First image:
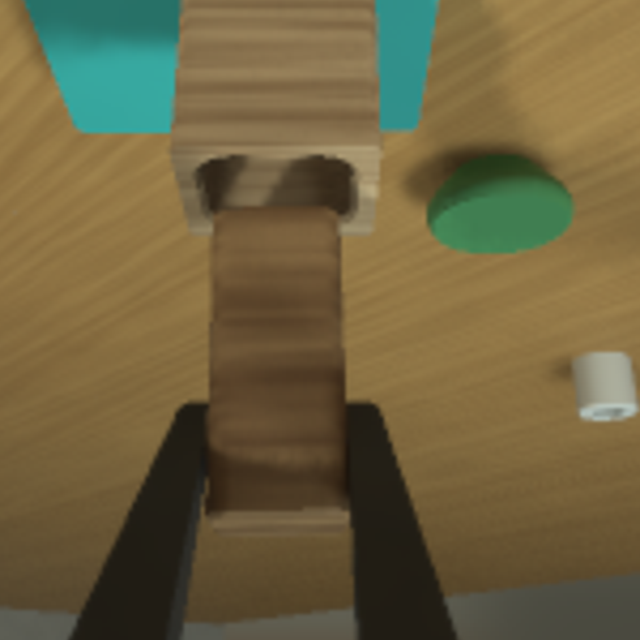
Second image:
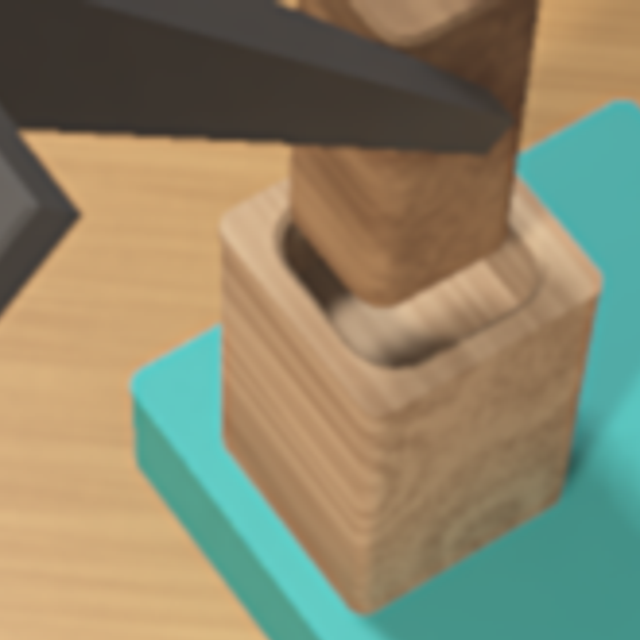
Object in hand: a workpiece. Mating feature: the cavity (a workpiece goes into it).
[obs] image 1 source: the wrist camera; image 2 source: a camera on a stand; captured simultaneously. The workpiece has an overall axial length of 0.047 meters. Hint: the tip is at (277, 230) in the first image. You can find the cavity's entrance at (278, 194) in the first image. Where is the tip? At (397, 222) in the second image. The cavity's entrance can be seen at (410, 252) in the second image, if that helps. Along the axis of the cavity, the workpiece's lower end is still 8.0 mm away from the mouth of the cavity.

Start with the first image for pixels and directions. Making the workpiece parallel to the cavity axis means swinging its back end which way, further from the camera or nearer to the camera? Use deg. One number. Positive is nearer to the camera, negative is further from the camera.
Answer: 1.6

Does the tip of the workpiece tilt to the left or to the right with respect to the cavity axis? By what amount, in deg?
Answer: 1.5 degrees left

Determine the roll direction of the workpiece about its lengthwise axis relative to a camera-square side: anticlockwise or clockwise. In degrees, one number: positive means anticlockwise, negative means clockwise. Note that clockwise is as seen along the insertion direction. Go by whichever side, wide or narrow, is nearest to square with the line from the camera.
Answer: 1.7

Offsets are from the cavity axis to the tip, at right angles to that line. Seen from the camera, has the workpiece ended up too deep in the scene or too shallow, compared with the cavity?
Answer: Too shallow

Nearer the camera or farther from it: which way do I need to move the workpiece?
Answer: Farther from it.

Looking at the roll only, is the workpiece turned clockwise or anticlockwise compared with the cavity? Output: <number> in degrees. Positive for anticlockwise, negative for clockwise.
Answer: -0.2
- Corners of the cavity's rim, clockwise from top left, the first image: (196, 158), (354, 158), (350, 227), (211, 227)
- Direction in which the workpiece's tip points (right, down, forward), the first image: [-0.02, -0.89, 0.46]
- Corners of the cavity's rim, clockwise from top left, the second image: (261, 227), (436, 129), (560, 277), (382, 379)
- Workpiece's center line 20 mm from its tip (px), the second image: (407, 112)
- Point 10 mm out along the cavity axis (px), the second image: (414, 203)
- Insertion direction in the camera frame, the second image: [0.02, 0.38, 0.93]
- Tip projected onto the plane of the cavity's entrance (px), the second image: (394, 261)
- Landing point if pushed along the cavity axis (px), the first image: (278, 188)
